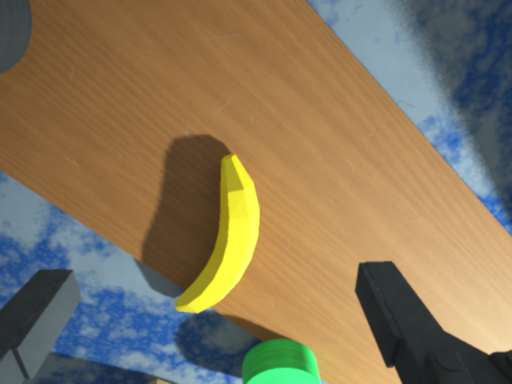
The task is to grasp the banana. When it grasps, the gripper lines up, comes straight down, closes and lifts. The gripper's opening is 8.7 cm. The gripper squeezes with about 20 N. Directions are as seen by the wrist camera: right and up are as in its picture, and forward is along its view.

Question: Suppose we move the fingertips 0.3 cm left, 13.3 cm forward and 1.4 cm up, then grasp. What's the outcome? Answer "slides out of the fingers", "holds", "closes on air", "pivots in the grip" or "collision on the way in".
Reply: holds

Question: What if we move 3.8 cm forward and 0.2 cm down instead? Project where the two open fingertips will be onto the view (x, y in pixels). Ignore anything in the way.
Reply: (125, 264) and (330, 259)

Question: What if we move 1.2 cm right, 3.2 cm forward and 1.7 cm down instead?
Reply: (148, 305) and (362, 299)

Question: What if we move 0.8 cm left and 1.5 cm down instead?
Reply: (50, 332) and (329, 324)

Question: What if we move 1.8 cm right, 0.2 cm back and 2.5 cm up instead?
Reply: (134, 203) and (415, 197)
